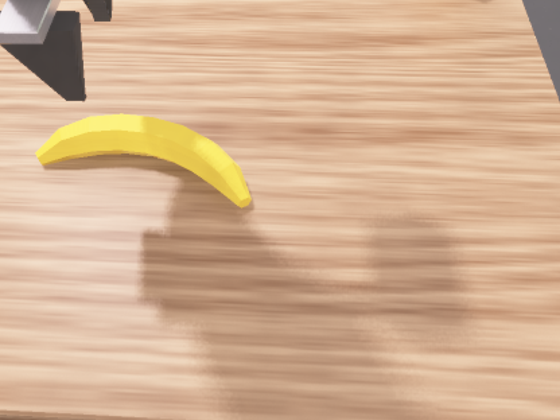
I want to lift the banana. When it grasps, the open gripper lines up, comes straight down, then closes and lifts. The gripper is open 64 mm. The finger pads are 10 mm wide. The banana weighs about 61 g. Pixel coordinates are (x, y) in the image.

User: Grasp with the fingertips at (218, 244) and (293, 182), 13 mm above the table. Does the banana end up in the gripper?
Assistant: No.
